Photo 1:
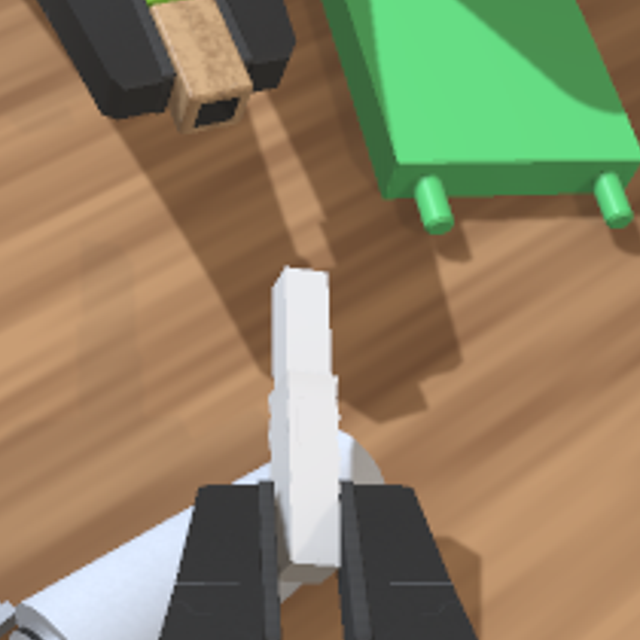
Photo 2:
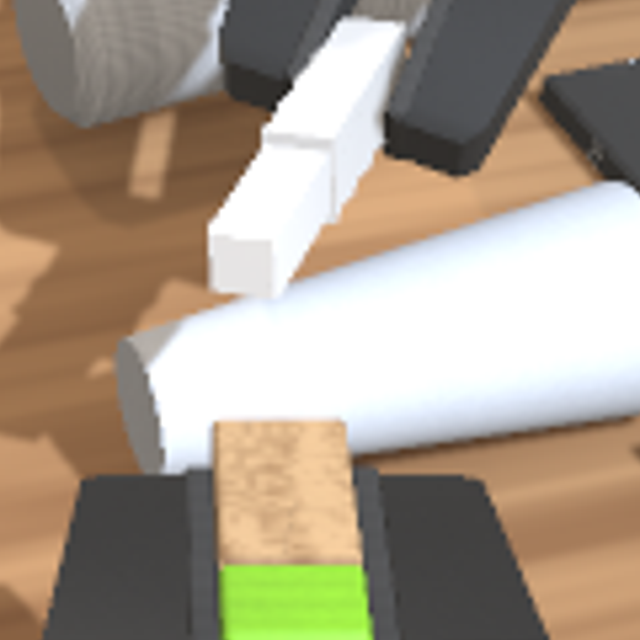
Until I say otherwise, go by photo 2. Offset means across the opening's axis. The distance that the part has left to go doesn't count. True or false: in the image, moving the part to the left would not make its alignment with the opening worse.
False

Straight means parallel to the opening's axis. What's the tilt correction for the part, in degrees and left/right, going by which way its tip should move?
20.7° right

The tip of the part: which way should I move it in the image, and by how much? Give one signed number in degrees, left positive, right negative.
-20.7°
